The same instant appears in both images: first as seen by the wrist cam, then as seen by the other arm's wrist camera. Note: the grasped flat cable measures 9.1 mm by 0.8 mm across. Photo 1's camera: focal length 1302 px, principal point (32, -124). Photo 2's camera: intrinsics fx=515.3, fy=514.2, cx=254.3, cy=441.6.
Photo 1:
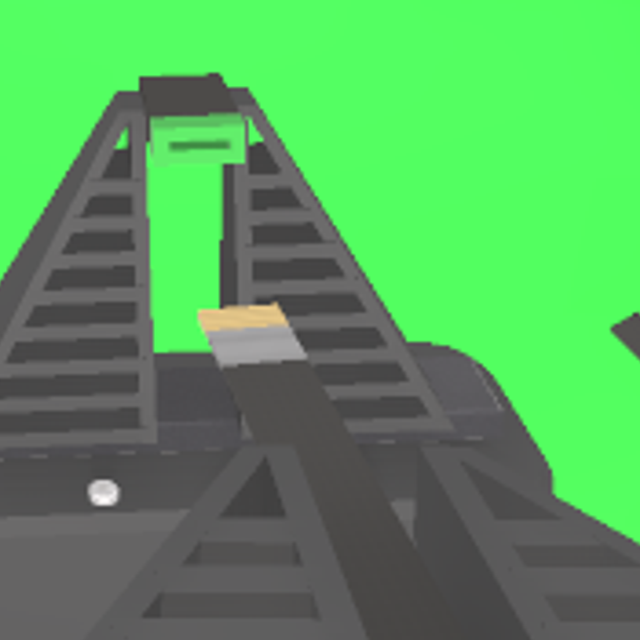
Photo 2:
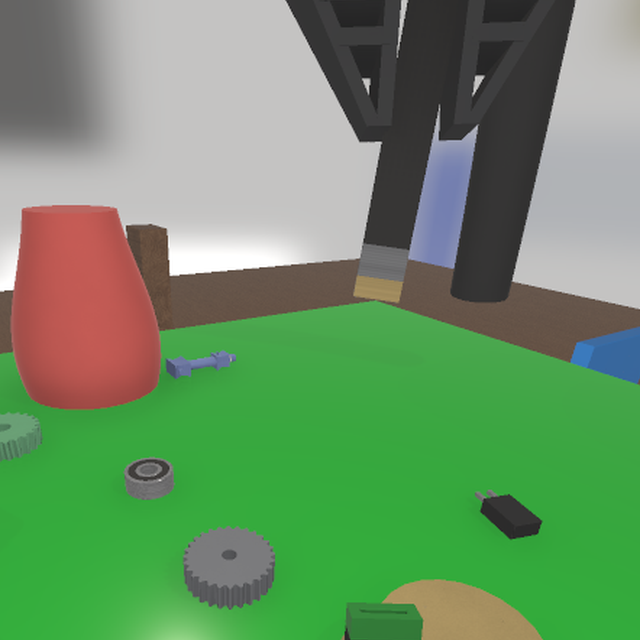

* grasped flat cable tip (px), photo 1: (237, 310)
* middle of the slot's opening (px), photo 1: (199, 146)
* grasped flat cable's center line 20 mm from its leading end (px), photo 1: (296, 426)
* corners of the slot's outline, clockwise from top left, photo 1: (169, 143), (229, 141), (229, 149), (169, 151)
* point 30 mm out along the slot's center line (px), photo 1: (229, 229)
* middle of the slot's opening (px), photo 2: (383, 610)
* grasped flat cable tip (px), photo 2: (375, 299)
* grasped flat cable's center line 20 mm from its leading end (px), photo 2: (397, 191)
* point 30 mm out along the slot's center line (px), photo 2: (394, 474)
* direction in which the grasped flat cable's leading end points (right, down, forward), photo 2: [-0.14, 0.95, 0.26]
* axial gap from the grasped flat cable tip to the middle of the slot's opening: 64 mm
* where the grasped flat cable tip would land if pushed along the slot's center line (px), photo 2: (356, 594)
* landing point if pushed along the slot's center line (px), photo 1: (169, 106)
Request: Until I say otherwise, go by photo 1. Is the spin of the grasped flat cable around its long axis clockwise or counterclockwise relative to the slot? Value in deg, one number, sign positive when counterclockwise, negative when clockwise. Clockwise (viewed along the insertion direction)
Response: -2
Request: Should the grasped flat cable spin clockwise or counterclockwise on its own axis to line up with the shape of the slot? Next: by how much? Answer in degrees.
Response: 2 degrees counterclockwise
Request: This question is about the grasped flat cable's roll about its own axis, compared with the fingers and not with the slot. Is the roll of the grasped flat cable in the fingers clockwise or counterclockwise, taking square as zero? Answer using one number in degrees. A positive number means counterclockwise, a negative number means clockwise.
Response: 0
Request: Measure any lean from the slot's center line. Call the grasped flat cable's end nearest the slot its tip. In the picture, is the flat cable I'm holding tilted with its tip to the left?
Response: Yes
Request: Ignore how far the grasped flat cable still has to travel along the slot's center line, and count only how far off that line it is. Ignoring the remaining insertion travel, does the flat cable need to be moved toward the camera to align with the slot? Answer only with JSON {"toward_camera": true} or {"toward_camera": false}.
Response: {"toward_camera": false}
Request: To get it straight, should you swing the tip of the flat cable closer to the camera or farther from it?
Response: farther
